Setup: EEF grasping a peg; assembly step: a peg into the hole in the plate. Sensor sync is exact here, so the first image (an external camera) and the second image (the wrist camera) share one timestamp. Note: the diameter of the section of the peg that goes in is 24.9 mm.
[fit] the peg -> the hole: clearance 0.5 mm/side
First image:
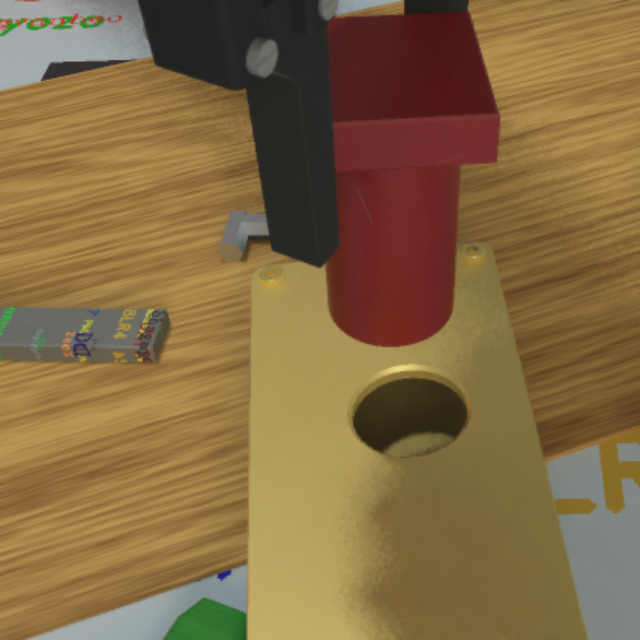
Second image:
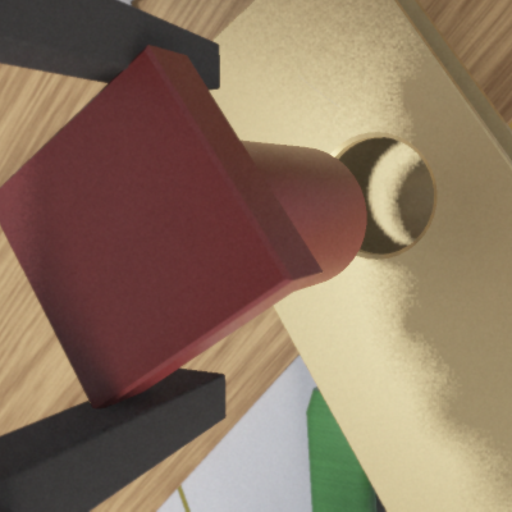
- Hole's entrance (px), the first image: (409, 409)
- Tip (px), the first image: (391, 301)
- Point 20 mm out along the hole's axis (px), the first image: (402, 344)
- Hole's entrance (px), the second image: (373, 195)
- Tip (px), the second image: (298, 216)
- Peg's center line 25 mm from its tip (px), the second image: (233, 223)
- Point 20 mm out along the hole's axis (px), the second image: (333, 197)
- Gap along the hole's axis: 35.1 mm
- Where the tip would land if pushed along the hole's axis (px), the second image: (374, 210)
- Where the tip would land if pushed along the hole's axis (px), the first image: (403, 419)

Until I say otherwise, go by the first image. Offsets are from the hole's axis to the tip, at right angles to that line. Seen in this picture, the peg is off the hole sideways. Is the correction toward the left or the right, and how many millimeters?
Toward the right, 1.5 mm

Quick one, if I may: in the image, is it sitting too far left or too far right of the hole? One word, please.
left

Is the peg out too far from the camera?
No

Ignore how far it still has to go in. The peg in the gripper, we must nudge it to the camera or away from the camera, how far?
Away from the camera, 2.9 mm.

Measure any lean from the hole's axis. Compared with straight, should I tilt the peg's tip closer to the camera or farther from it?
Closer to the camera.

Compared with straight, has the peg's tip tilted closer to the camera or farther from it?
Farther from the camera.

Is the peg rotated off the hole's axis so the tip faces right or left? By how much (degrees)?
4° left

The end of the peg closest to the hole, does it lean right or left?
It leans left.

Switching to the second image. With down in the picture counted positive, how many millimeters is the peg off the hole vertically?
3.2 mm

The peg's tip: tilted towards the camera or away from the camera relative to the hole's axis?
Away

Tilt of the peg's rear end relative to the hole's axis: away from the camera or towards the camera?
Towards

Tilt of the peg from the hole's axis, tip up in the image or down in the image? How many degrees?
1° up
